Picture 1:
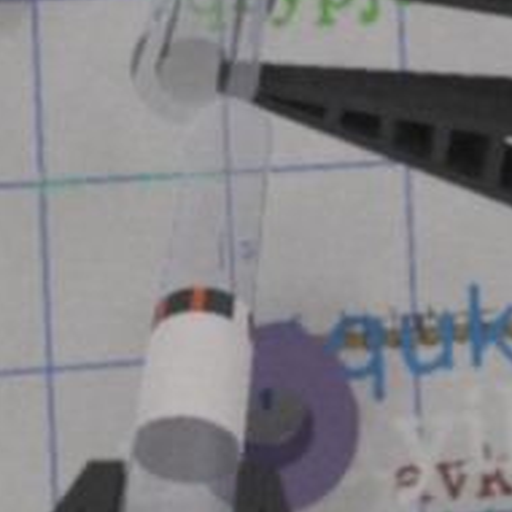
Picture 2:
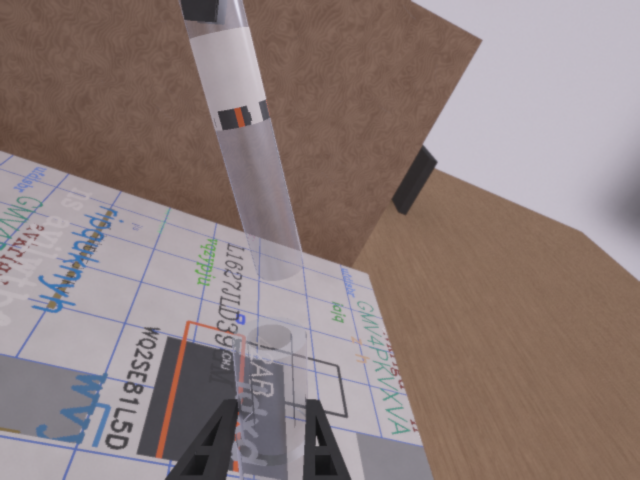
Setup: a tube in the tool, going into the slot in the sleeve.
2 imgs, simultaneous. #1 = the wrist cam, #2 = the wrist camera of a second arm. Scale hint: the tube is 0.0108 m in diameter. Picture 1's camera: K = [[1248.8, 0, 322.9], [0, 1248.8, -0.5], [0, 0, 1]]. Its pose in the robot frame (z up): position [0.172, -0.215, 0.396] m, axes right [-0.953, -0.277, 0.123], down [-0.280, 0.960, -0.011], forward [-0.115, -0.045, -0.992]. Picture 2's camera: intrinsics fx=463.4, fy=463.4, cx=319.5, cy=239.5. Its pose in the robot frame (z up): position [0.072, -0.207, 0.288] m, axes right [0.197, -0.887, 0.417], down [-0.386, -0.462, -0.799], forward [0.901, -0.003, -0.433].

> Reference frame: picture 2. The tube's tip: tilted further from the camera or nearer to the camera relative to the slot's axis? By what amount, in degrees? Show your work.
If it were straight, the tube would be seen about 63° from end-on
It's seen about 65° from end-on
Its rear end leans 65 - 63 = 2° further from the camera, so its tip points nearer to the camera
=> nearer, 2 degrees
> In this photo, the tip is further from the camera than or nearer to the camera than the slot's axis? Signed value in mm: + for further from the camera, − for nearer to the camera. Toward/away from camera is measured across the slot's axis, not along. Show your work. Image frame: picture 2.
Picture 2: tip at (281, 269), slot at (269, 336)
Picture 1: tip at (231, 126), slot at (194, 71)
Let g be the gap along the axis, d the offset away from picture 2's camera, and s the offset to the right in picture 2
s ≈ 3.5 mm
In picture 2 it looks 14.1 mm out along the axis: 0.82 g + 0.57 d - 0.01 s = 14.1
In picture 1 it looks 6.1 mm across the axis (right is positive): -0.97 d - 0.24 s = 6.1
Solving: g = 22.2 mm, d = -7.2 mm
=> -7.2
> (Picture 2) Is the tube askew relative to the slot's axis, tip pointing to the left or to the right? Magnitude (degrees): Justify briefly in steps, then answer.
Tip at (281, 269)
30 mm back along its center line: (245, 134)
If it were straight, that would be at (275, 131)
The difference has a component of 29.5 px to the left
At about 5.18 px/mm, that's 29.5 / 5.18 = 5.7 mm
Its rear end leans asin(5.7 / 30) = 11° that way, so its tip points to the right
=> right, 11 degrees
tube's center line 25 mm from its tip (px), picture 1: (211, 271)
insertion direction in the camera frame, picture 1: [0.01, -0.41, 0.91]
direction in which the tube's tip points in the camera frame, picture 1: [0.03, -0.57, 0.82]
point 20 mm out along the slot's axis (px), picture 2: (265, 265)
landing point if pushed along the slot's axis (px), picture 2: (284, 353)
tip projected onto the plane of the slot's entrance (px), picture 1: (243, 50)
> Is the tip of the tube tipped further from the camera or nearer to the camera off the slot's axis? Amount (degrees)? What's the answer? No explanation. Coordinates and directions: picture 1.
nearer, 11 degrees
